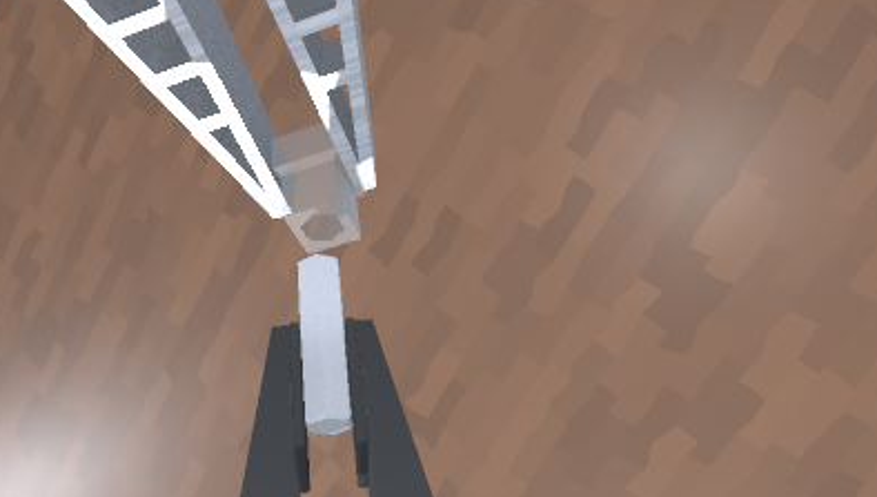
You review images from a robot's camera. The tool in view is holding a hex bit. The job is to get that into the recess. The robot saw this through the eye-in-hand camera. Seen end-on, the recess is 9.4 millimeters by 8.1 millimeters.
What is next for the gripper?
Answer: Swing the hex bit's rear end 5° nearer to the camera, pivoting on its tip. Turn it 15° anticlockwise, as seen from its rear end. Shift the hex bit 1.4 mm to the right and 4.2 mm further from the camera. Then push it straight in.
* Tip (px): (318, 264)
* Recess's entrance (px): (322, 228)
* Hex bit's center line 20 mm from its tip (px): (324, 360)
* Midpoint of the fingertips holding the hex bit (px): (323, 345)
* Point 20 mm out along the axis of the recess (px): (329, 308)
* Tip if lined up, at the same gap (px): (326, 276)
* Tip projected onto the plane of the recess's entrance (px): (315, 215)
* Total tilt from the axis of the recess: 5°
